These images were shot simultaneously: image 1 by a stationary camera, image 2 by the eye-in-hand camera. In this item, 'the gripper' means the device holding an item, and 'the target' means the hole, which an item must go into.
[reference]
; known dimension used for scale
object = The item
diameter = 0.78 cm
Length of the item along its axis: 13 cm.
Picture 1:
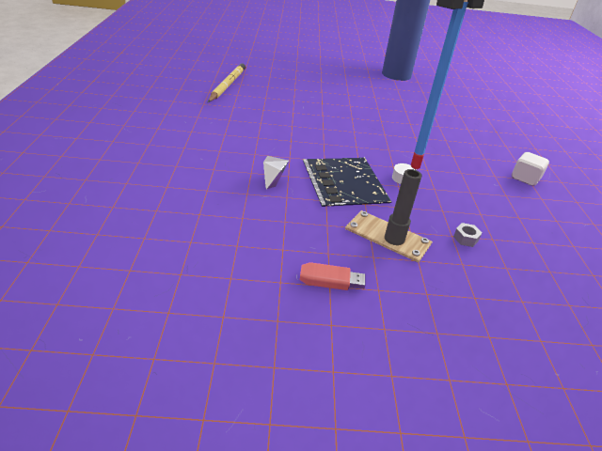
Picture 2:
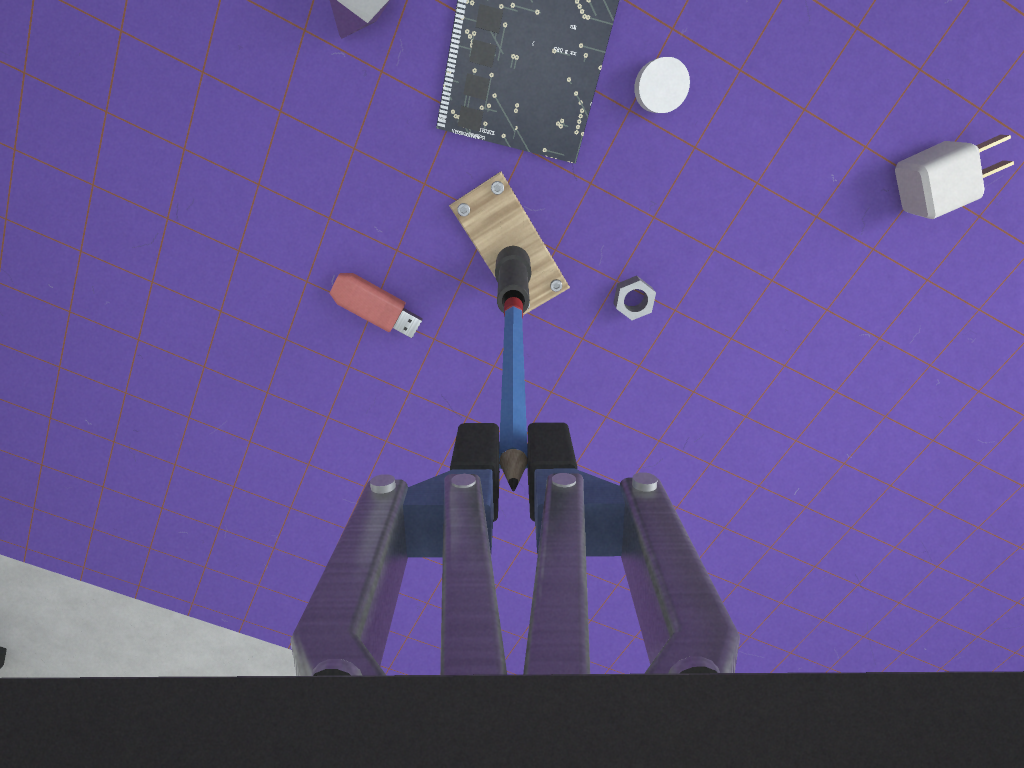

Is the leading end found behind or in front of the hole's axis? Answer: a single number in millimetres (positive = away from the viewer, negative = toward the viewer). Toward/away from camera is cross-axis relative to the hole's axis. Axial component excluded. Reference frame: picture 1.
-0.1
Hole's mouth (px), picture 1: (413, 173)
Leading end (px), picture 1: (415, 167)
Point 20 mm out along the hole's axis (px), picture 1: (419, 150)
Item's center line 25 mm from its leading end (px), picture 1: (423, 138)
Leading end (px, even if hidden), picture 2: (513, 305)
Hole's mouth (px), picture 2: (513, 300)
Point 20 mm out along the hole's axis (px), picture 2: (513, 316)
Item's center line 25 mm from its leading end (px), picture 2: (513, 325)
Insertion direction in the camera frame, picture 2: [0.00, -0.43, 0.90]
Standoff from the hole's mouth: 5.5 mm
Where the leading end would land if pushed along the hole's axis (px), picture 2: (513, 301)
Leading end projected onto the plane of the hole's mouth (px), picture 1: (413, 173)
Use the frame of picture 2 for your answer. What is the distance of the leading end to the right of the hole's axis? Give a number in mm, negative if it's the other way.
0.1
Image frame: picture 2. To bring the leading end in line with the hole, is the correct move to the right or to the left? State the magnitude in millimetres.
0.1 mm left
